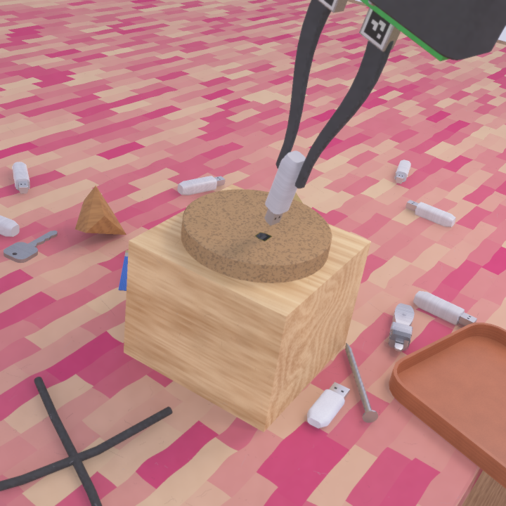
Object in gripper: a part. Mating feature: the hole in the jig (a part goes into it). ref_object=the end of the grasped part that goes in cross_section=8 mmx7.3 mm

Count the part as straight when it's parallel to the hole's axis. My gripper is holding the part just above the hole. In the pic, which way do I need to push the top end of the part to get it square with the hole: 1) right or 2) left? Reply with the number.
2
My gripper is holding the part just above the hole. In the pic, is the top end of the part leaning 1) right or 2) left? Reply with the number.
1
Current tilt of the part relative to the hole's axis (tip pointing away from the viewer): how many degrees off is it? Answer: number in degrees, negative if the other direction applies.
13
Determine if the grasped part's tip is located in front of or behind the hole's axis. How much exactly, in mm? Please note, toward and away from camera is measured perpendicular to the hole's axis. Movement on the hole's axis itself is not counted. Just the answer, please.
In front, 0.2 mm
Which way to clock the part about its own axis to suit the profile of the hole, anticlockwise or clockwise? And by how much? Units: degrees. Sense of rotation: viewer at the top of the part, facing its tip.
Can't tell exactly from this view: probably between 4° anticlockwise and 41° anticlockwise. I'd look again from closer, or from another side.
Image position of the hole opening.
(263, 236)
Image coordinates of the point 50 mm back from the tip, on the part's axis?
(295, 159)
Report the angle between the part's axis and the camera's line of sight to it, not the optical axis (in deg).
50°
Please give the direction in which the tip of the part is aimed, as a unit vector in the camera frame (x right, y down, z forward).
[-0.26, 0.68, 0.69]
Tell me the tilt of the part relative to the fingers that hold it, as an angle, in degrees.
0°
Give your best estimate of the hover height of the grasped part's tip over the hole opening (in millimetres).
12.5 mm
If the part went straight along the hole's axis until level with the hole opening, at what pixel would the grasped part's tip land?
(268, 237)
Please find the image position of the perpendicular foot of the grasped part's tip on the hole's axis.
(265, 219)
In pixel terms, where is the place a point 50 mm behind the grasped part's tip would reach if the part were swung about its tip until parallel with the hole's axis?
(283, 147)
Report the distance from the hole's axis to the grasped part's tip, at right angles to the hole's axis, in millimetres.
3.5 mm
